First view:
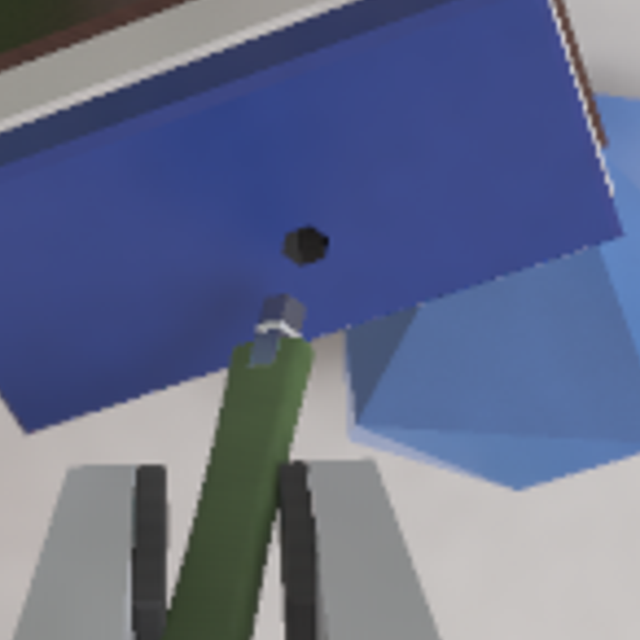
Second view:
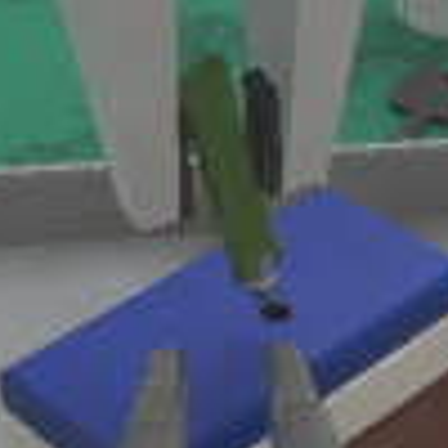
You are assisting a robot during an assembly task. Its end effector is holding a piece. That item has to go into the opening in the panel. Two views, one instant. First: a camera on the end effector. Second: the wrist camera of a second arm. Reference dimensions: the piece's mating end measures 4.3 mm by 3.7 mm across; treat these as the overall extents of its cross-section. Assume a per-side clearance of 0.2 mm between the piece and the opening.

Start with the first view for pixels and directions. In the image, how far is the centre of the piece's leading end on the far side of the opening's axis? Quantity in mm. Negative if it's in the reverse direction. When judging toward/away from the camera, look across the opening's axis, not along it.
2.3
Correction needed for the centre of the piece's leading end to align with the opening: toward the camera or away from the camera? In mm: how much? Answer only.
toward, 2.3 mm
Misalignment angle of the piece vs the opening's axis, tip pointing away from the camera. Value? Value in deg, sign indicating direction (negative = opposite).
-6
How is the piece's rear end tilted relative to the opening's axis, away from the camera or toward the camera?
away
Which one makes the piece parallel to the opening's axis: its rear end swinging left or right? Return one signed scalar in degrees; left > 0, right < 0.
-14
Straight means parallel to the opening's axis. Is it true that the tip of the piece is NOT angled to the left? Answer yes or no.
yes
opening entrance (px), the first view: [305, 246]
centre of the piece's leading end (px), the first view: [283, 309]
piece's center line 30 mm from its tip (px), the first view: [218, 587]
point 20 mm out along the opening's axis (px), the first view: [324, 392]
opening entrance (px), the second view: [275, 312]
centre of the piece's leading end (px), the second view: [265, 293]
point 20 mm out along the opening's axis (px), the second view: [271, 189]
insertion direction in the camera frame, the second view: [0.04, 0.79, 0.61]
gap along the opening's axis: 5.8 mm
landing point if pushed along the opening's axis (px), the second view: [267, 328]
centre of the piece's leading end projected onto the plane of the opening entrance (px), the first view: [279, 269]
